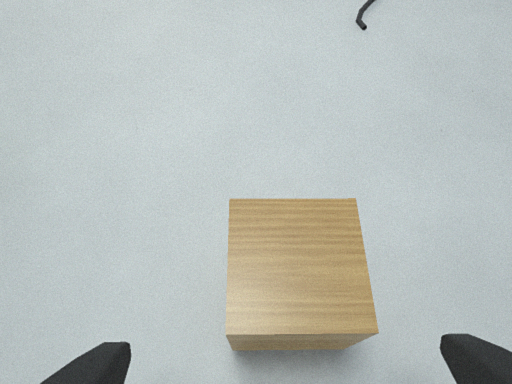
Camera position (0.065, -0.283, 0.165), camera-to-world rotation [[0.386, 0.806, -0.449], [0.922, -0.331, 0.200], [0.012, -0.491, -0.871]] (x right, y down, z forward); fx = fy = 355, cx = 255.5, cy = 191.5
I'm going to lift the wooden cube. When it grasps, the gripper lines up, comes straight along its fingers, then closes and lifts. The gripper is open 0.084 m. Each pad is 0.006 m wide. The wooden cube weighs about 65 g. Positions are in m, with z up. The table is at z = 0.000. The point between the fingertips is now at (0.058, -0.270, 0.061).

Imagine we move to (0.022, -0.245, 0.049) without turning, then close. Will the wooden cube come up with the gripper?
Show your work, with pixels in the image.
Open fingertips: (185, 222) and (419, 218)
Their height above the table: 0.049 m
Way in: clear.
The fingers overlap it by 0.001 m from their tips.
They meet a corner or a slope.
That's too steep for friction to hold.
Answer: No

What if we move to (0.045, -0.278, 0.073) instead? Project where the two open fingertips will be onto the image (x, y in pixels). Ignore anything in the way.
(70, 303) and (402, 296)

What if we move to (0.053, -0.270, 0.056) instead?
(131, 332) and (420, 325)

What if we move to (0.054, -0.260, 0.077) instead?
(144, 308) and (491, 300)

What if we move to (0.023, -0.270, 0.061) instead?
(105, 236) and (371, 231)

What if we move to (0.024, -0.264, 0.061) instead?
(123, 231) and (387, 227)

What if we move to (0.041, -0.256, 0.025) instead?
(183, 297) and (398, 293)
